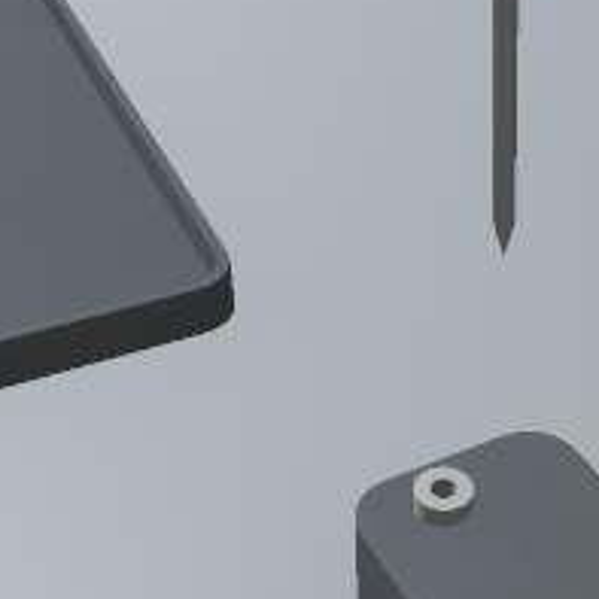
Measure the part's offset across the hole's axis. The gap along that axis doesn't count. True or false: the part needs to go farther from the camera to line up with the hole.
True
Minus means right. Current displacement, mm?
-5.5 mm
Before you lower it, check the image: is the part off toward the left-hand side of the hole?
No
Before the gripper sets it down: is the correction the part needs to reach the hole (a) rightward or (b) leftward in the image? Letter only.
b
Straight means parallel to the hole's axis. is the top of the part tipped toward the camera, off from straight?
no
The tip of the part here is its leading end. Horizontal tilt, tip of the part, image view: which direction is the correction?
Left
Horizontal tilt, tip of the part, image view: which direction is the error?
Right
